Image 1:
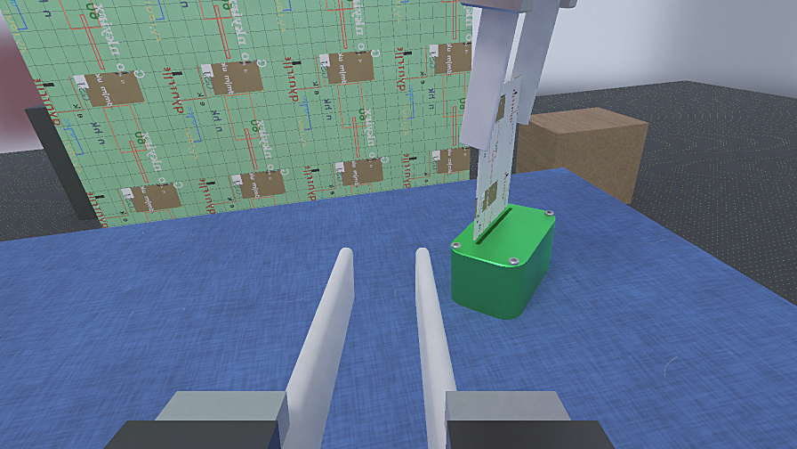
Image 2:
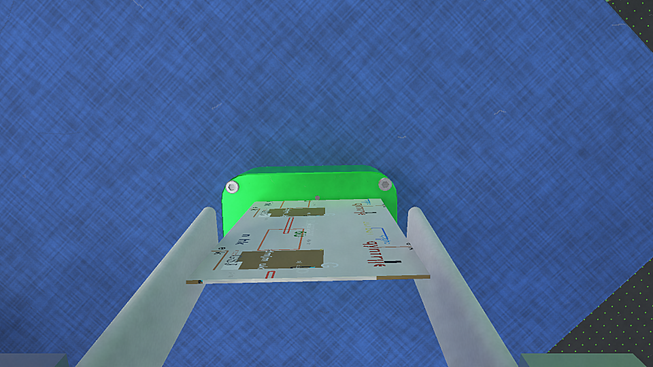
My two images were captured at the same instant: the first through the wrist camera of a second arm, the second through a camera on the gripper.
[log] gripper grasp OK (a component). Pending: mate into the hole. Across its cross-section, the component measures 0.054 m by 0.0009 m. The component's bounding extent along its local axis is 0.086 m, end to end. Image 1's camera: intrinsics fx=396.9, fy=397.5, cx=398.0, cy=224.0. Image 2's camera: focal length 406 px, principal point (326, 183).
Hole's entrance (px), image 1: (495, 224)
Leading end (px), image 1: (491, 221)
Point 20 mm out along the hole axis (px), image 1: (497, 196)
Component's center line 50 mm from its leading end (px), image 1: (498, 147)
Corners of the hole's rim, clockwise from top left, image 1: (509, 207), (513, 208), (479, 244), (475, 243)
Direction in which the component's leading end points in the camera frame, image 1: [0.04, 0.87, 0.49]
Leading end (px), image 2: (317, 201)
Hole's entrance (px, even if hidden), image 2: (317, 207)
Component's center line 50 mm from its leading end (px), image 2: (313, 233)
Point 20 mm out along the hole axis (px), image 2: (316, 216)
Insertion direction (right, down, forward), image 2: [0.00, -0.12, 0.99]
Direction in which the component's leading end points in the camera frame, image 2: [0.00, -0.16, 0.99]
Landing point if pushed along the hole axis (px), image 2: (317, 200)
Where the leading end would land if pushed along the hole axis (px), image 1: (491, 223)
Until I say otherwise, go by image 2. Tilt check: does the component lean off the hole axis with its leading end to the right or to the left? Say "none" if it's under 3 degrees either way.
none
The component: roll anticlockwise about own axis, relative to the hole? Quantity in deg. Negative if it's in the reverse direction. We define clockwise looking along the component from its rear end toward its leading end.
0
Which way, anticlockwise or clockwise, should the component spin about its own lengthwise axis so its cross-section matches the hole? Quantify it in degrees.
0 degrees
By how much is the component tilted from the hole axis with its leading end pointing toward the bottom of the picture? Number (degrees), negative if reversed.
-2
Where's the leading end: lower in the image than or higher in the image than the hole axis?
Higher
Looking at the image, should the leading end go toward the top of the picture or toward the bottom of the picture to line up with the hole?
Down
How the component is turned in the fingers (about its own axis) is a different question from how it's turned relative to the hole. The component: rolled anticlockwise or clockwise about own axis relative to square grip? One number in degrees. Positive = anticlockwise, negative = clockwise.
+1
